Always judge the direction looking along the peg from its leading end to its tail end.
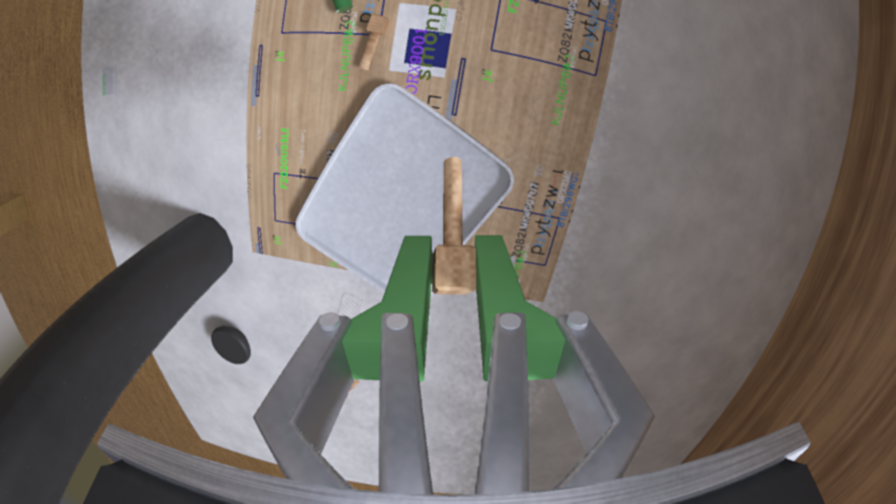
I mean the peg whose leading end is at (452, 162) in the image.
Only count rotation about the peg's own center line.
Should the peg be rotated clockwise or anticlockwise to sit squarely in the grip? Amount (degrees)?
Clockwise, 8.8°
